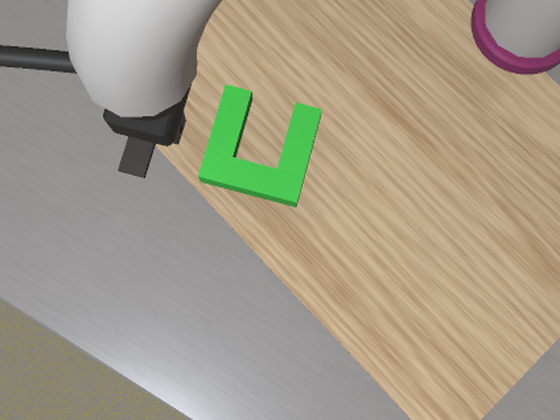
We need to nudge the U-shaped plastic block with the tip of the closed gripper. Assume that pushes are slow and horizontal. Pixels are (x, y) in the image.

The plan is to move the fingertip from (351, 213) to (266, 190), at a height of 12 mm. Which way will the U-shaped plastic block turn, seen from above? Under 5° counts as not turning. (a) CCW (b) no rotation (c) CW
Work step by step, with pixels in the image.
In the image, it goes mostly left.
The center of mass is at (259, 152).
The push's line passes below the center of mass.
Pushing left, below the center of mass, turns it clockwise.
Answer: c
